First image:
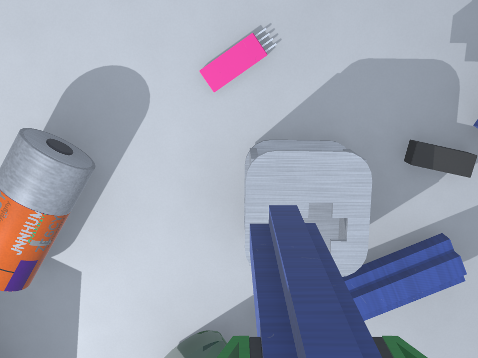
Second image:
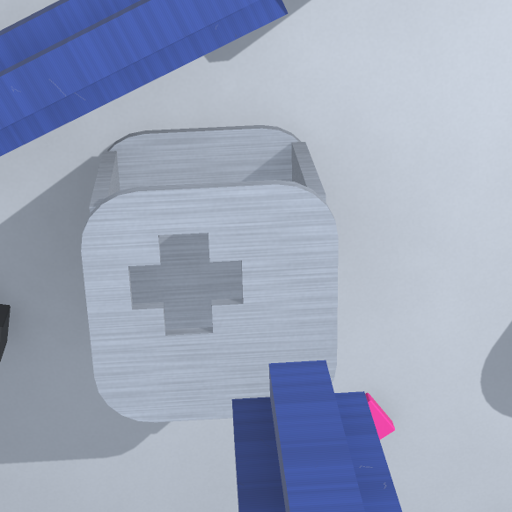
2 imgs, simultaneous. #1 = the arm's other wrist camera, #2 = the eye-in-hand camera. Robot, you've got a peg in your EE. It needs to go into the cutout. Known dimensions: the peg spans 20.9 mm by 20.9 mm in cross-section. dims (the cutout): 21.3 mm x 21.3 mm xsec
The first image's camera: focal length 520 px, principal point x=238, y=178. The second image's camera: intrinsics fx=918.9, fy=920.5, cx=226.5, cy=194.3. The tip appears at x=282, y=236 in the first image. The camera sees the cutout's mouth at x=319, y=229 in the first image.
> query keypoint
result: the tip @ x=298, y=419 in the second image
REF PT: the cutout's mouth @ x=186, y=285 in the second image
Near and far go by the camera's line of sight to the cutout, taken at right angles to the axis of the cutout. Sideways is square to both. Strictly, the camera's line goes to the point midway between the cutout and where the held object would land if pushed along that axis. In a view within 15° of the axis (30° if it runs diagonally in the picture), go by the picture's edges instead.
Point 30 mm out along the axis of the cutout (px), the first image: x=333, y=256
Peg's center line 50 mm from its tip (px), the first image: x=302, y=310
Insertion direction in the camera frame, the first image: [0.00, -0.20, 0.98]
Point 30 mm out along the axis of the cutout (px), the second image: x=187, y=372
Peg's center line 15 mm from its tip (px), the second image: x=309, y=478
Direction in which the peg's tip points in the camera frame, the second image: [-0.03, -0.34, 0.94]
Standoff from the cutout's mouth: 33.4 mm
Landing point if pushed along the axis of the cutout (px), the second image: x=278, y=315
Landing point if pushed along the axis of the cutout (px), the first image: x=275, y=210
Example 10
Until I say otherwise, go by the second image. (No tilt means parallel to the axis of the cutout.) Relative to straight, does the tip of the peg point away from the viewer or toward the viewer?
away
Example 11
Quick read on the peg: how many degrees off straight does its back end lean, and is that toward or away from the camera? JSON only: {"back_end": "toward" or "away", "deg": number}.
{"back_end": "toward", "deg": 2}
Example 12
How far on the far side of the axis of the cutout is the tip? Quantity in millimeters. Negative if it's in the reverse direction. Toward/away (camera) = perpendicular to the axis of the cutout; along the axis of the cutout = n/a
8.6
